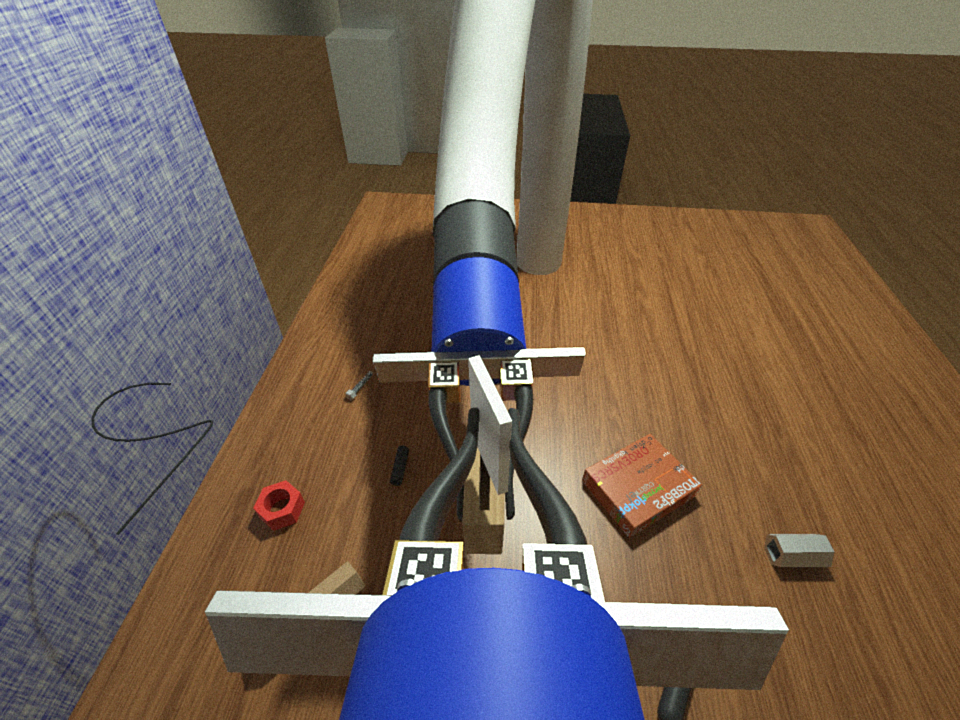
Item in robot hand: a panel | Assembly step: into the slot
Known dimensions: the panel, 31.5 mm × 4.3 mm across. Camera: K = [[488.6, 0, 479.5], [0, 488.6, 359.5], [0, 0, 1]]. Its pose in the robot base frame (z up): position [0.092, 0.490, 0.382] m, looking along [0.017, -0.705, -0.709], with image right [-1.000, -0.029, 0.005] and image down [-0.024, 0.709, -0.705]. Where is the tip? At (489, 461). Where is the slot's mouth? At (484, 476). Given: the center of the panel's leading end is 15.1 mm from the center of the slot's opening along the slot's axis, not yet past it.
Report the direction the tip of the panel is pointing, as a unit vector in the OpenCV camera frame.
[0.02, 0.66, 0.75]
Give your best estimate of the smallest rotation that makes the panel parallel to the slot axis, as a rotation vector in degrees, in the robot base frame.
[0, -1, 0]
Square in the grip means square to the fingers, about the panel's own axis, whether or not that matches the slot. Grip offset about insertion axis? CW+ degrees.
-22°
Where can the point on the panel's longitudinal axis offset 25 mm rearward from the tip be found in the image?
(489, 429)
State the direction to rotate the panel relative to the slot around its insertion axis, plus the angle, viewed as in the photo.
clockwise, 22°
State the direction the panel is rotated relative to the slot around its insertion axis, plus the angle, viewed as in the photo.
counterclockwise, 22°
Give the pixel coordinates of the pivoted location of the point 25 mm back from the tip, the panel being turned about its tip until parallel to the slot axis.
(489, 429)
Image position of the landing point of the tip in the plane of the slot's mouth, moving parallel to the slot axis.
(488, 478)
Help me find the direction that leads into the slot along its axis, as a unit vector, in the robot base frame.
[-0.01, -0.06, -1.00]
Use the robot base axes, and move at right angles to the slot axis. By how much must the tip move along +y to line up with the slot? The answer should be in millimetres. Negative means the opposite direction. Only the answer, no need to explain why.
-0.9
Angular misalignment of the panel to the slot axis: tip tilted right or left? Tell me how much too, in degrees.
1° right
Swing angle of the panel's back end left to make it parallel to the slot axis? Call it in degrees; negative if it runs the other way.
-1
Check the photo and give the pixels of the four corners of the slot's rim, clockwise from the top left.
(480, 446), (490, 446), (489, 510), (478, 510)
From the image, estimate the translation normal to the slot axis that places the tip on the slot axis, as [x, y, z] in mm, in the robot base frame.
[1.9, -0.9, 0.0]
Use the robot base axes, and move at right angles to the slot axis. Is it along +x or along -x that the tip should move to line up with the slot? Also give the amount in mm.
1.9 mm +x
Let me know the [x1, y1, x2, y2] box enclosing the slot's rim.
[478, 446, 490, 510]
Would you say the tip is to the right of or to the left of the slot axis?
Right
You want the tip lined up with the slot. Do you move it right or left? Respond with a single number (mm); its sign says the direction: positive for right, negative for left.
-1.9
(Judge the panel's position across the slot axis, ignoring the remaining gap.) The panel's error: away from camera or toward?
Toward the camera.
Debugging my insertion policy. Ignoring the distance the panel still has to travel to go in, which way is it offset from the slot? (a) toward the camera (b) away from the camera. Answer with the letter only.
a
